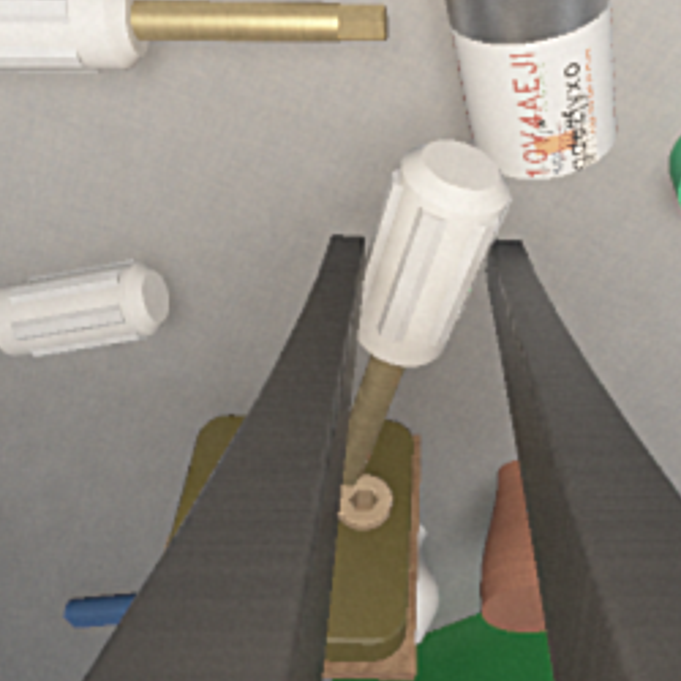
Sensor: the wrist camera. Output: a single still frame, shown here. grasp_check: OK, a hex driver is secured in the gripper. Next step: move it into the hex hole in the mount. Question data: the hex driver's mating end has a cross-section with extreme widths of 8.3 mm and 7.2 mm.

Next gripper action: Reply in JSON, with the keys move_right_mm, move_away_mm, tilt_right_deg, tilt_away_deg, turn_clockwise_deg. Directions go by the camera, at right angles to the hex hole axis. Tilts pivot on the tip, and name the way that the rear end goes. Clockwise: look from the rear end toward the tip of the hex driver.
{"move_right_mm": 4.8, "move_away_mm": 19.5, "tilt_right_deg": -13, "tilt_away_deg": 1, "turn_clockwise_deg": 1}
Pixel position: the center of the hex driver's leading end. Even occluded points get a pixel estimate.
[345, 474]
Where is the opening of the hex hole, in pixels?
[363, 498]
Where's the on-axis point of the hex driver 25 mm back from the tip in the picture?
[367, 415]
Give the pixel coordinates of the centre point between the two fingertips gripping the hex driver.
[426, 255]
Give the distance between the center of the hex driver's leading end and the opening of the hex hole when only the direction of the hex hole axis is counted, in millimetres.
42.9
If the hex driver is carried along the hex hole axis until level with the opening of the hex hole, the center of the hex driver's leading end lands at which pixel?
[349, 558]
